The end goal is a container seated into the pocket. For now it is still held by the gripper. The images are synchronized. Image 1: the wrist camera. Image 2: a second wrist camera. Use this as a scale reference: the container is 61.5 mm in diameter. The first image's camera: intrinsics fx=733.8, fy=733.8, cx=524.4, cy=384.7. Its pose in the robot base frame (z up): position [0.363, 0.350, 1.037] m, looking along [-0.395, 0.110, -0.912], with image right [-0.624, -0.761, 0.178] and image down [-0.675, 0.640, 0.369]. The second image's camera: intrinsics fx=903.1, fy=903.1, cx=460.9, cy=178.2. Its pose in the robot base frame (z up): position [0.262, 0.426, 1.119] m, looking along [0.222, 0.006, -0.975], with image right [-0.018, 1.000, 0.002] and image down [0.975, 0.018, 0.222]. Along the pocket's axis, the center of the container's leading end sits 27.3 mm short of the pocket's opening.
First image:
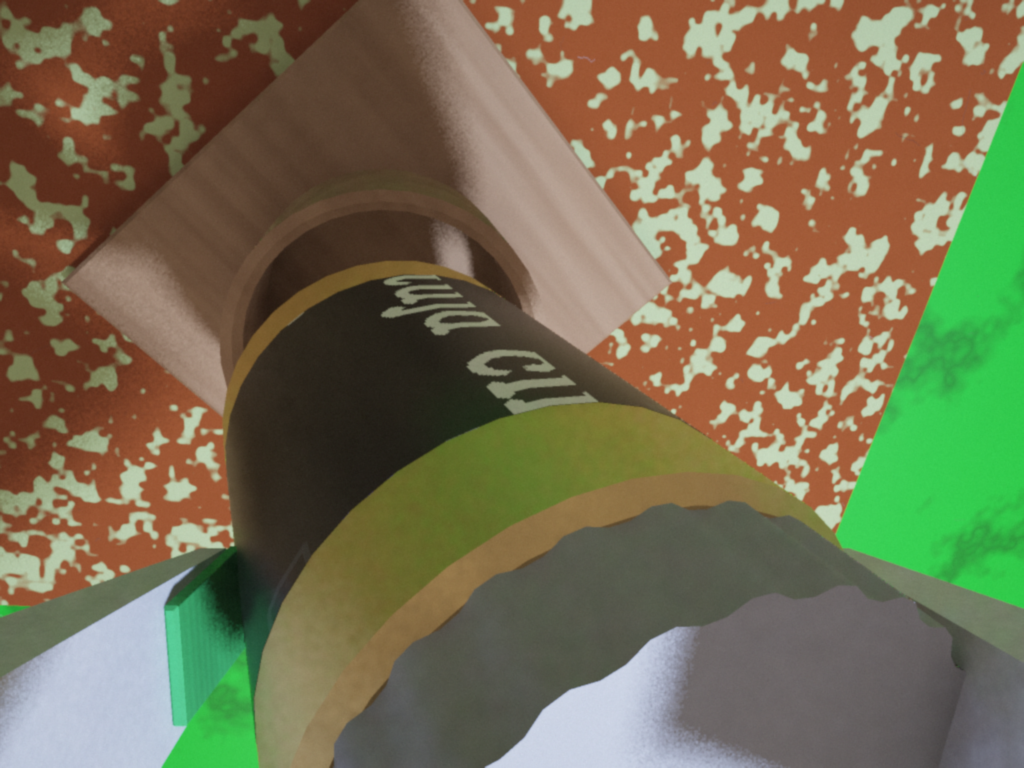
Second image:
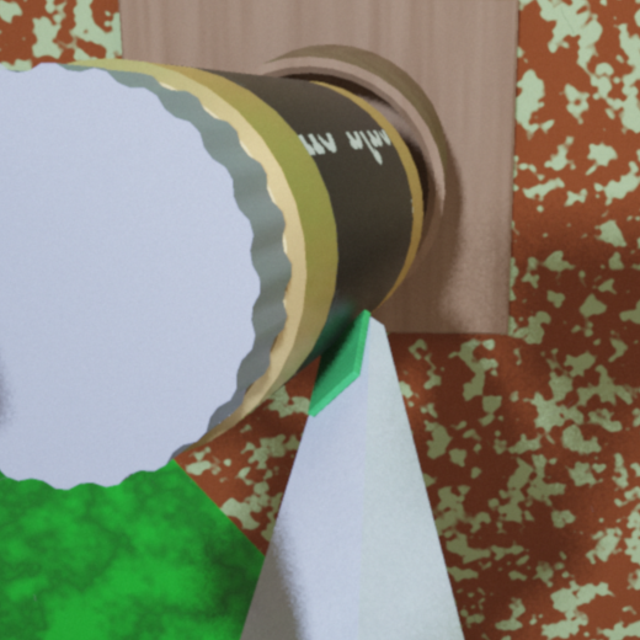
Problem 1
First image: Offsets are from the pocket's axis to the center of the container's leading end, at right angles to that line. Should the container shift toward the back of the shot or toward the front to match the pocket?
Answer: Toward the front

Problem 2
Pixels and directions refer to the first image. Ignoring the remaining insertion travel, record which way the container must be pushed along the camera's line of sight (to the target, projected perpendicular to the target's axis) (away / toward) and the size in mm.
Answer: Toward, 3.0 mm
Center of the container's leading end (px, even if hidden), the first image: (393, 416)
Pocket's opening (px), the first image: (390, 354)
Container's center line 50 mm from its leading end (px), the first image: (483, 559)
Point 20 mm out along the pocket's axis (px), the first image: (391, 387)
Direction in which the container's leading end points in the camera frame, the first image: [-0.39, -0.35, 0.85]
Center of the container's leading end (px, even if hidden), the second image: (301, 207)
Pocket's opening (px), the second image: (311, 190)
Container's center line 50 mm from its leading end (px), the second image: (211, 233)
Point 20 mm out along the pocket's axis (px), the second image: (299, 208)
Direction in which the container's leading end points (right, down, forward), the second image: [0.16, -0.07, 0.98]
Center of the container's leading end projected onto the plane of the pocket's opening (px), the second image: (318, 181)
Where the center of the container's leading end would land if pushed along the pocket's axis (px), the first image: (391, 367)

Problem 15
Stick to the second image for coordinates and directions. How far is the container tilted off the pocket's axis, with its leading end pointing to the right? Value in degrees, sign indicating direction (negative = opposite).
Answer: 10

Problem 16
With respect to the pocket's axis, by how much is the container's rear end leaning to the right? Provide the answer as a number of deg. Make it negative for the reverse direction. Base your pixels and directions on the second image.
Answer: -10
